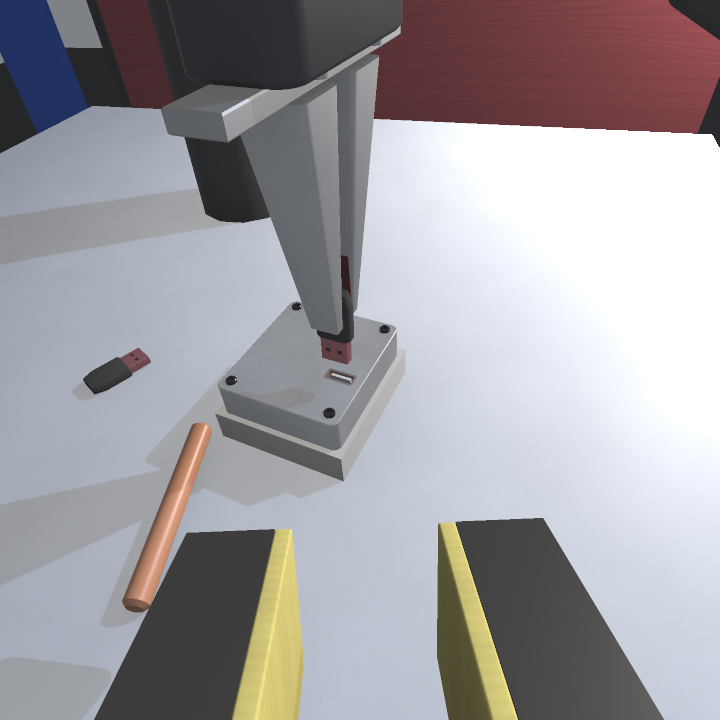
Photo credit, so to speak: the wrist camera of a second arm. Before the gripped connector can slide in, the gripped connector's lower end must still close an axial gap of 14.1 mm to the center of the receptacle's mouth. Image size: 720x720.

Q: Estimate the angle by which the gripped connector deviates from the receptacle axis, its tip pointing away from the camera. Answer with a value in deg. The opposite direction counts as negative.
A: -4
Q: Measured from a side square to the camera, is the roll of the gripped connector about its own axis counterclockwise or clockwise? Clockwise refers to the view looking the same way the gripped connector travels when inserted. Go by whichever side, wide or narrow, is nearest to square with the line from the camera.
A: clockwise
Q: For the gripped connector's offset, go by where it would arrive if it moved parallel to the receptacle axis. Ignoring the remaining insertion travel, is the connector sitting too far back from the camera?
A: No.
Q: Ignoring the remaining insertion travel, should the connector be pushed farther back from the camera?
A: Yes.
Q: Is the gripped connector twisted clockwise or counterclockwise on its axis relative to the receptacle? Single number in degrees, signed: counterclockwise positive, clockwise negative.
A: 1
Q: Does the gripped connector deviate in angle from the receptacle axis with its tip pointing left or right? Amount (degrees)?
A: 2° left
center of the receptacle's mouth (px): [340, 376]
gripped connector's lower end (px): [336, 358]
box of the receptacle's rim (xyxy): [325, 369, 354, 384]
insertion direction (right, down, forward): [0.05, 0.73, 0.68]
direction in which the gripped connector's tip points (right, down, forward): [0.02, 0.77, 0.63]
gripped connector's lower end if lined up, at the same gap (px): [337, 353]
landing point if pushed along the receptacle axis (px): [339, 381]
